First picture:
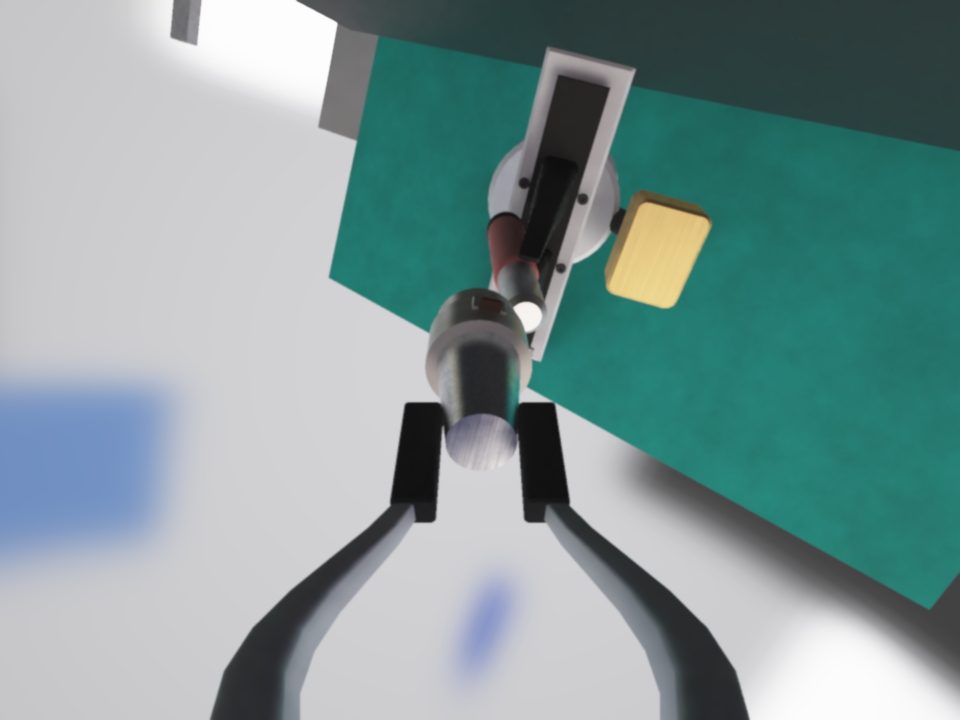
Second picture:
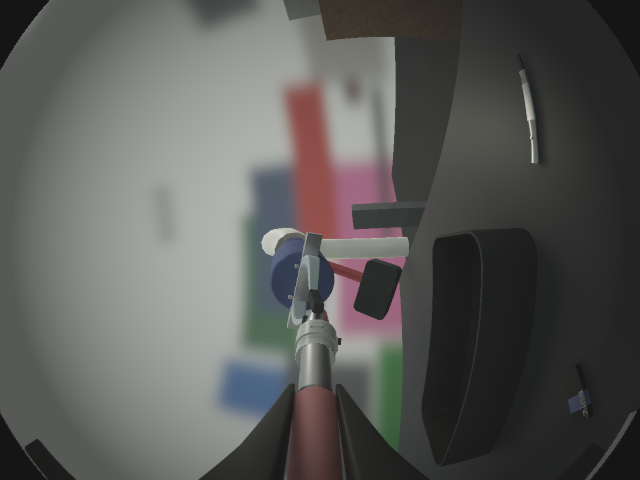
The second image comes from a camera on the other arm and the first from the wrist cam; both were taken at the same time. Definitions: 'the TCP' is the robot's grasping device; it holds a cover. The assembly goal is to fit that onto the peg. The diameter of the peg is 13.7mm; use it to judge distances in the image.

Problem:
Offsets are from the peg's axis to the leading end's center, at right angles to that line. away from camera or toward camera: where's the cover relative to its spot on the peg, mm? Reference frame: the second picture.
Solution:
away from camera, 15.2 mm

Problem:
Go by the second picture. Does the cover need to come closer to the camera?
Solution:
Yes.

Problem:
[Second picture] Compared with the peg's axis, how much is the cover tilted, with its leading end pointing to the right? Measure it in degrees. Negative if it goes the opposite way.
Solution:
-2

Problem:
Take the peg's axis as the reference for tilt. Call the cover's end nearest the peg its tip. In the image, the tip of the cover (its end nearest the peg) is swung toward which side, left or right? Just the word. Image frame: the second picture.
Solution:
left
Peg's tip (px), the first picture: (525, 316)
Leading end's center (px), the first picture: (477, 325)
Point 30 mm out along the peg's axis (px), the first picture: (538, 371)
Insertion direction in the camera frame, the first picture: [-0.03, -0.53, 0.85]
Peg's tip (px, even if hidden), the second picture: (315, 351)
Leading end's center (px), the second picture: (315, 358)
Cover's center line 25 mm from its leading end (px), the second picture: (316, 334)
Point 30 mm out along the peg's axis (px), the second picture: (315, 319)
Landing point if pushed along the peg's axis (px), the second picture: (315, 372)
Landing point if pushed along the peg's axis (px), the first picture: (476, 308)
